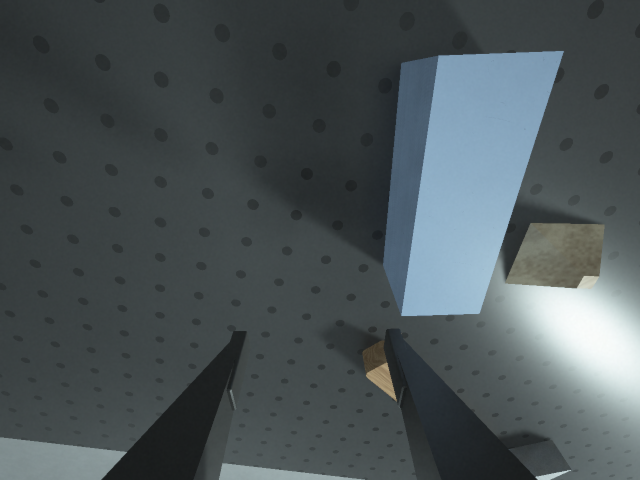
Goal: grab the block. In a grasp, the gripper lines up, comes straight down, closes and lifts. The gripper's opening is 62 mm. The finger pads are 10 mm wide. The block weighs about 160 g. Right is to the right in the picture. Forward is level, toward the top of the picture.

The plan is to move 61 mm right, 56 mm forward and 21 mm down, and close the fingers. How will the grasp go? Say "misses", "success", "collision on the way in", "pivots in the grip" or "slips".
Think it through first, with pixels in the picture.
Open fingertips: (385, 208) and (529, 207)
Their height above the table: 34 mm
Way in: clear.
The fingers overlap it by 10 mm from their tips.
Width at the pads: 38 mm
Once gripped, the pads press on it head-on.
Weight: about 160 g
Center of mass: (442, 194), 2 mm horizontally from the middle of where it's gripped
The pads can hold that.
Answer: success

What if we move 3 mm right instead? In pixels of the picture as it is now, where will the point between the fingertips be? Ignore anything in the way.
(322, 339)

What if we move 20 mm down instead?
(316, 308)
